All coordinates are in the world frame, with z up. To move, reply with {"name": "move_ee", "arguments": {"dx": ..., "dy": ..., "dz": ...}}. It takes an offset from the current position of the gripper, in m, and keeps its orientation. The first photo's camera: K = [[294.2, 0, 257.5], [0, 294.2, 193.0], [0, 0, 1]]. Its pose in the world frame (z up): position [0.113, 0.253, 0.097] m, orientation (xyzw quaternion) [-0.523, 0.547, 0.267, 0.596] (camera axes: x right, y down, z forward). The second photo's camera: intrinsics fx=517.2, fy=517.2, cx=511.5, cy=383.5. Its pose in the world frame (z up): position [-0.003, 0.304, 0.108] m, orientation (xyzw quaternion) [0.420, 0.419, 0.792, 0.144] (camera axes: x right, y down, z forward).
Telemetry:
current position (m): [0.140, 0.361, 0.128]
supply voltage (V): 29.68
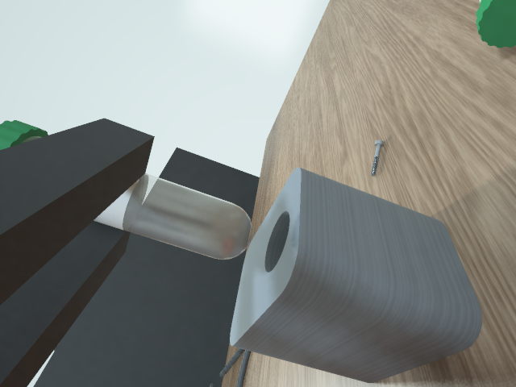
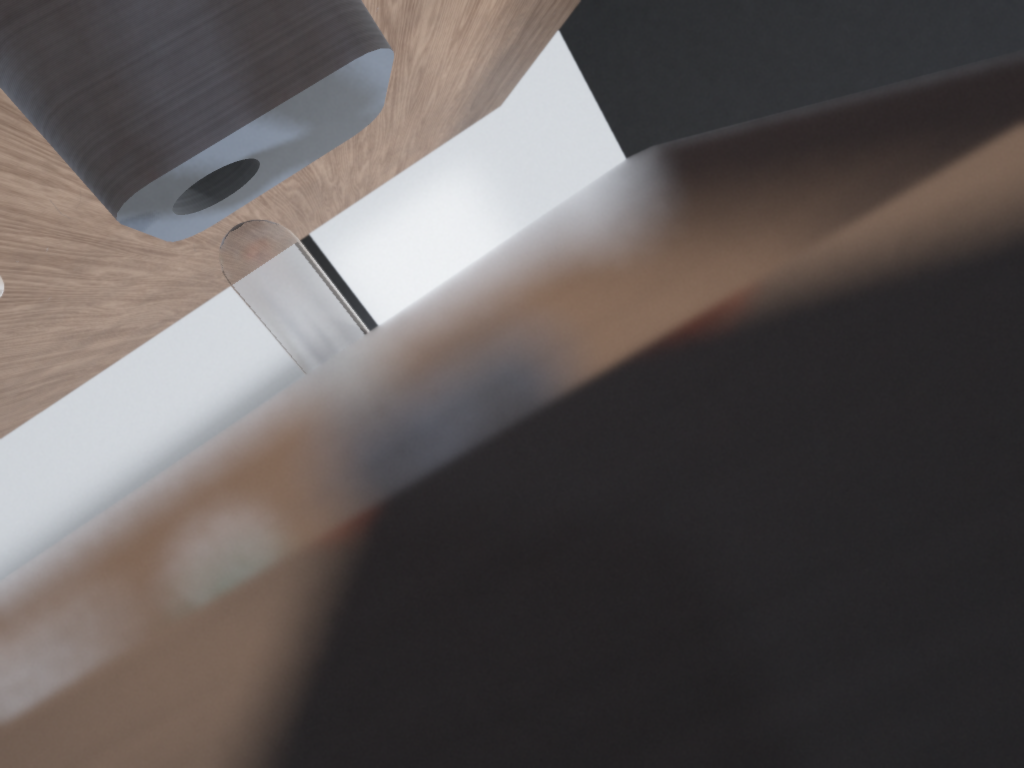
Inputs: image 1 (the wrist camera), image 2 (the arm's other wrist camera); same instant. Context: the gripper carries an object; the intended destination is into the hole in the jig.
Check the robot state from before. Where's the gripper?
[0.140, 0.361, 0.128]

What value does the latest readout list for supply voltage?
29.68 V
